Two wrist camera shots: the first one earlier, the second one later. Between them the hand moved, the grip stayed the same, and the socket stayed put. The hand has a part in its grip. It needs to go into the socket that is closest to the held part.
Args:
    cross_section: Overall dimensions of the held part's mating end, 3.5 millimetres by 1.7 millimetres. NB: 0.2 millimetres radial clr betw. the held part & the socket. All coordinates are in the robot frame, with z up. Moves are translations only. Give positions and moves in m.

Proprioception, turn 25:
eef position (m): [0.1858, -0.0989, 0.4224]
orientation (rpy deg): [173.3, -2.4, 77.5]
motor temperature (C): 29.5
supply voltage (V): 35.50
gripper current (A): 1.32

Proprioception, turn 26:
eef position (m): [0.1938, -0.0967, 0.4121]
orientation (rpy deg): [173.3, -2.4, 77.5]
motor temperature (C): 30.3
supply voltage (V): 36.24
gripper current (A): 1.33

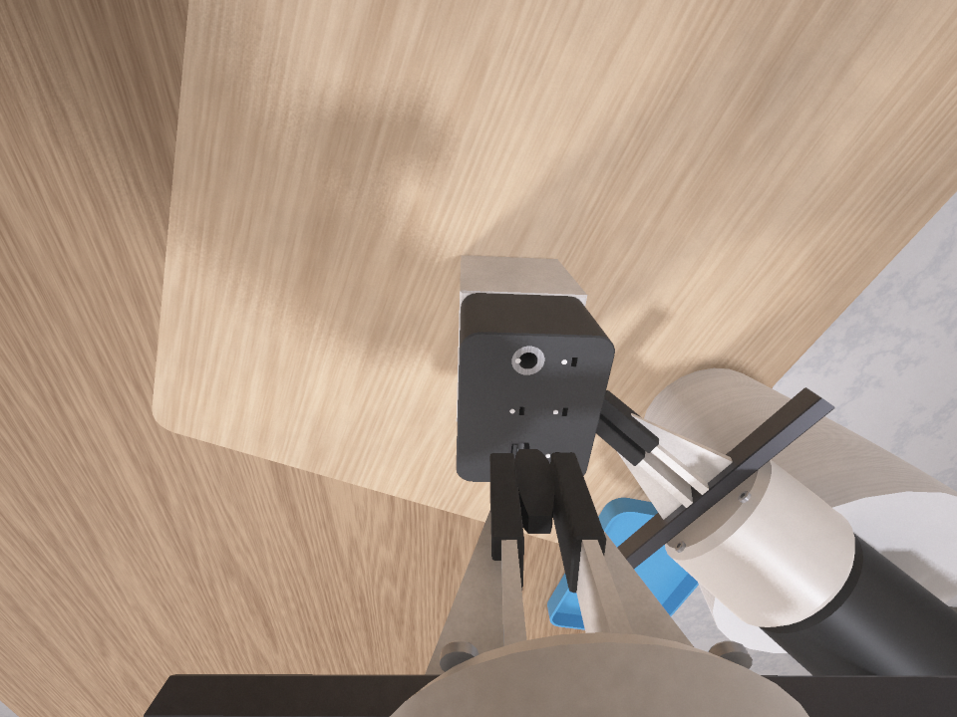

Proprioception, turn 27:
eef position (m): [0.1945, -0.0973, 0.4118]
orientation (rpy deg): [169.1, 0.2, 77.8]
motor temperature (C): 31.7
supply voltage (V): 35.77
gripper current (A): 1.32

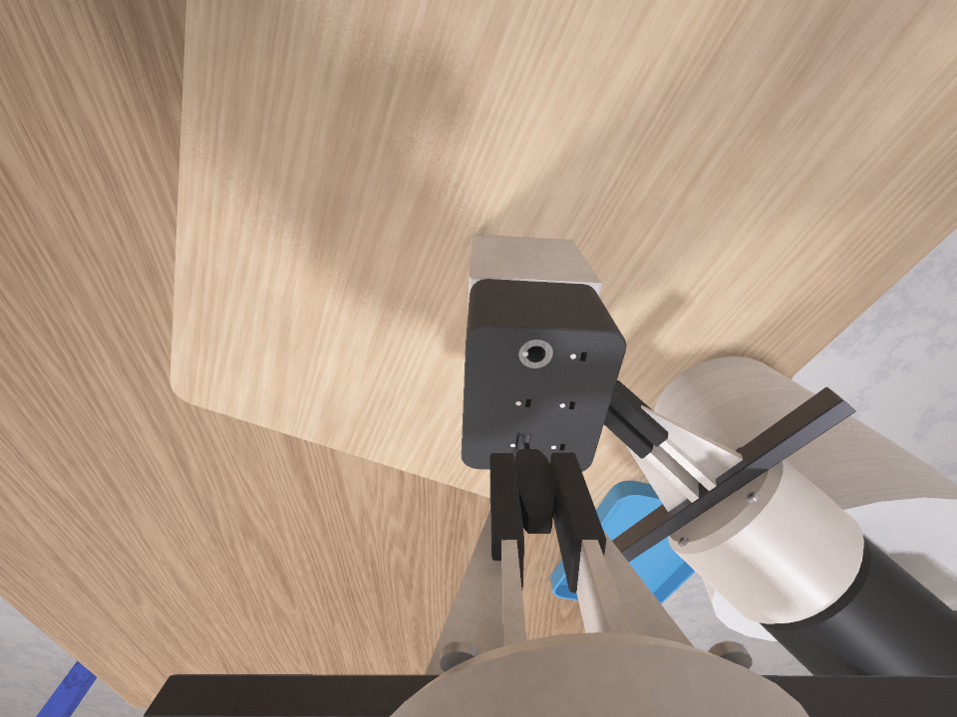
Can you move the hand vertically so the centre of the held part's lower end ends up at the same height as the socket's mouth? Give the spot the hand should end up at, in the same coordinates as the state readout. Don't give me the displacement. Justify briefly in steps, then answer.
Now at [0.1945, -0.0973, 0.4118]
Move by [0.0000, 0.0000, -0.0252]
x: 0.1945 + 0.0000 = 0.1945
y: -0.0973 + 0.0000 = -0.0973
z: 0.4118 - 0.0252 = 0.3866
Answer: [0.1945, -0.0973, 0.3866]
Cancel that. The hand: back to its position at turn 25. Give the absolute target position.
[0.1858, -0.0989, 0.4224]
